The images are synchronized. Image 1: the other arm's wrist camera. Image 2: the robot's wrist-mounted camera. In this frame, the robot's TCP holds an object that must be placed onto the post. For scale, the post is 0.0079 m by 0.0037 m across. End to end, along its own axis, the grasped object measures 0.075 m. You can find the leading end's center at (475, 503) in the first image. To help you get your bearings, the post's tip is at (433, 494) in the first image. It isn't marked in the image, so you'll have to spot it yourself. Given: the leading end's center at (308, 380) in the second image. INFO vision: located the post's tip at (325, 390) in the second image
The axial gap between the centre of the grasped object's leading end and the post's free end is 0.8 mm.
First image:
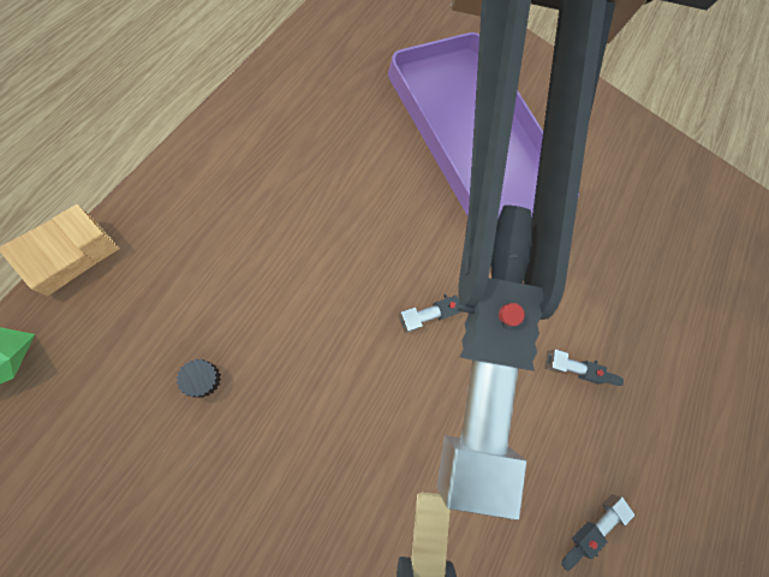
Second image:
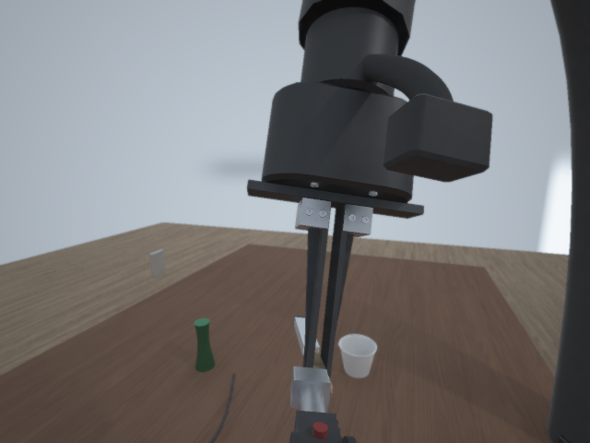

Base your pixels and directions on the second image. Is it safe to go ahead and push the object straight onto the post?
No. Swing the object's rear end 4 degrees to the right, pivoting on its leading end. Turn it 2 degrees clockwise, as seen from its rear end. Shift the object 6 mm to the right and 8 mm away from the viewer. Then guide it straight on.
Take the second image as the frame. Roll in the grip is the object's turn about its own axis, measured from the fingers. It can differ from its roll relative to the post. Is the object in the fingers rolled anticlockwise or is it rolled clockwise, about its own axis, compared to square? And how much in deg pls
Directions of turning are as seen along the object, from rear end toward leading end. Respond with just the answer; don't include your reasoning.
0 degrees
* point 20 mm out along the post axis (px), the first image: (440, 413)
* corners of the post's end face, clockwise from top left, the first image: (421, 492), (445, 494), (446, 497), (422, 495)
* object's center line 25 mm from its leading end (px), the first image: (490, 398)
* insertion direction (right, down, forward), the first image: [-0.10, 0.99, -0.11]
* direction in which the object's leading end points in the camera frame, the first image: [-0.17, 0.98, -0.12]
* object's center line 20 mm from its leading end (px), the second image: (312, 404)
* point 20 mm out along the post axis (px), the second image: (334, 416)
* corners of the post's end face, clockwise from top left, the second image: (319, 388), (331, 389), (330, 392), (319, 392)
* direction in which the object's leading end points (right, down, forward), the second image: [-0.03, -0.01, 1.00]
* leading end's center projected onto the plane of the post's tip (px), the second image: (308, 379)
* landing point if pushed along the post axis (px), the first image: (475, 506)
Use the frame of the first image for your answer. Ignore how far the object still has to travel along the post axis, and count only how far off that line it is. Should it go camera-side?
No.
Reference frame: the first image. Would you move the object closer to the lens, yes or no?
No
